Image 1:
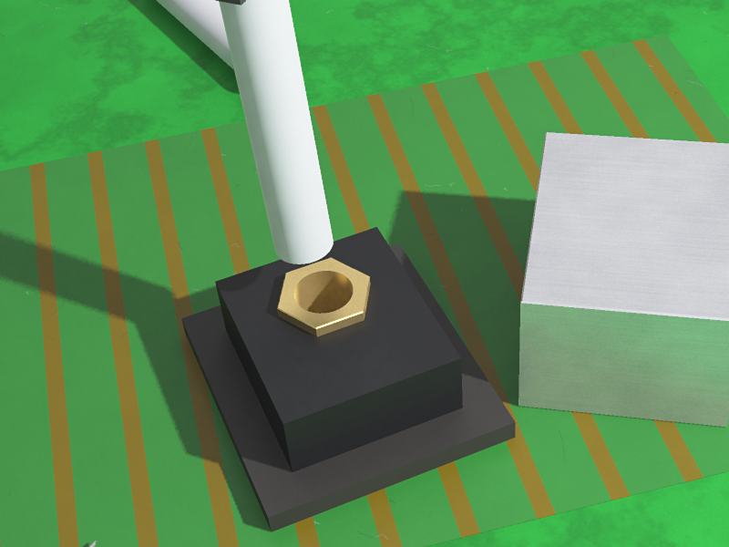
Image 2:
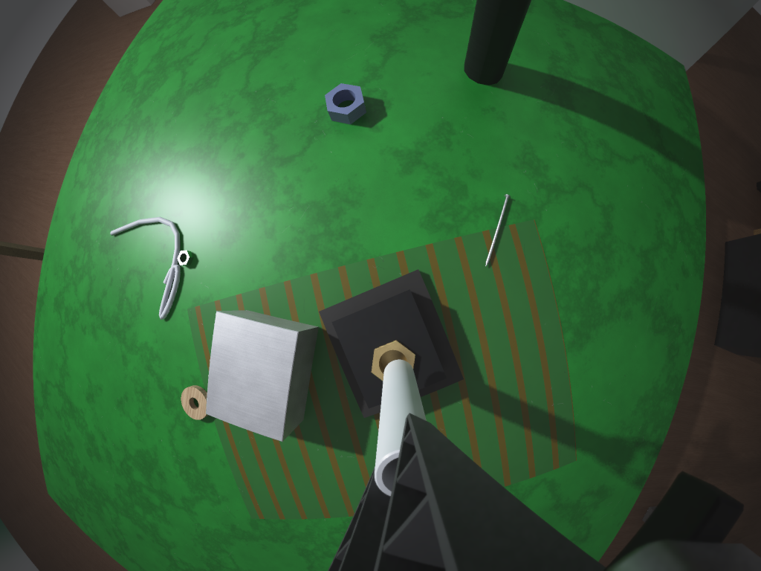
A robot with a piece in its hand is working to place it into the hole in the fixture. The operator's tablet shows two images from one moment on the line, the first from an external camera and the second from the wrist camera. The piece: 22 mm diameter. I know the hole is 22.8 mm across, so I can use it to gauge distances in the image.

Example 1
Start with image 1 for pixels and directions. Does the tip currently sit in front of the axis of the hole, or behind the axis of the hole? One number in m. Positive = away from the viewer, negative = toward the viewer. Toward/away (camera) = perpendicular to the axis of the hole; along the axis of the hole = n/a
+0.004
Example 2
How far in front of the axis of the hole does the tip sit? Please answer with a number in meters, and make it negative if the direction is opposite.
-0.004
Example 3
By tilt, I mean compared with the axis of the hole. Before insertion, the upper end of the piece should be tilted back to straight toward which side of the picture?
Right
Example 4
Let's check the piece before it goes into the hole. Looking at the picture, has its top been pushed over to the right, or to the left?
Left
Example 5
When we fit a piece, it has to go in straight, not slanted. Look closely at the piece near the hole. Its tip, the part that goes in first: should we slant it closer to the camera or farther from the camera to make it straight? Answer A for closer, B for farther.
B
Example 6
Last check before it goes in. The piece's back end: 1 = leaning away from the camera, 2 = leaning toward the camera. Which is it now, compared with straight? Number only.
1
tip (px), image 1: (304, 244)
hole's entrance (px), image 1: (323, 291)
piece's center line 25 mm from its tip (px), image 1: (293, 192)
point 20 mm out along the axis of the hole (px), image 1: (318, 254)
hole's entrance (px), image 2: (393, 363)
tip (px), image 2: (398, 374)
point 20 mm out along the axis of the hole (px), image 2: (391, 368)
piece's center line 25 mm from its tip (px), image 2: (399, 384)
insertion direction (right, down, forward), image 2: [0.10, 0.05, 0.99]
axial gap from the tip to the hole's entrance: 0.022 m
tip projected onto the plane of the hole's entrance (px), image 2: (399, 368)
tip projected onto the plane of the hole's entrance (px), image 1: (310, 286)
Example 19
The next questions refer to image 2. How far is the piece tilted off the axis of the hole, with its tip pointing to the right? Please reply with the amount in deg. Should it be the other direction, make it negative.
-3.0
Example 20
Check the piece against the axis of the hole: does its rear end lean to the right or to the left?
right
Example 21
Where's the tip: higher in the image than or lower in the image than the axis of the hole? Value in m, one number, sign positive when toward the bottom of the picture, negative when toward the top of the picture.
+0.003
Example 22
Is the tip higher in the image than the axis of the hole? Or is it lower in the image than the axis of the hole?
lower
